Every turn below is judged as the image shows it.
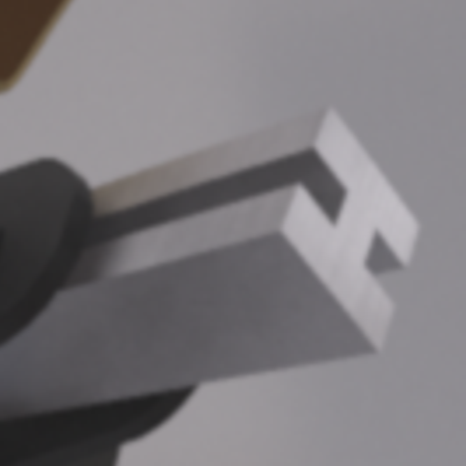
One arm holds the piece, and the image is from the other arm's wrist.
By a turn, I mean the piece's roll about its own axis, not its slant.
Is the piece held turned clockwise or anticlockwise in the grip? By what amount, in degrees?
Clockwise, 9°
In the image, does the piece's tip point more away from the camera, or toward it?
Toward
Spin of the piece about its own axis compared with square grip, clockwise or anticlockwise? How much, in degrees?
Clockwise, 9°
